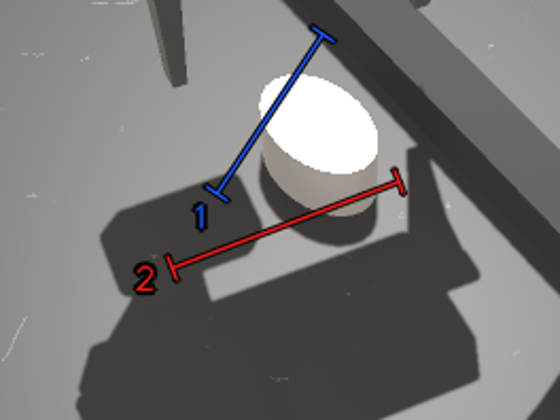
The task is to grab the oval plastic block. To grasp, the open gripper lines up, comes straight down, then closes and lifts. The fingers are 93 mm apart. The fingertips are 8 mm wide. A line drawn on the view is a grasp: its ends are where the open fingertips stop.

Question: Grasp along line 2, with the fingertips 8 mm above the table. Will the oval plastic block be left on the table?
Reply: Yes.
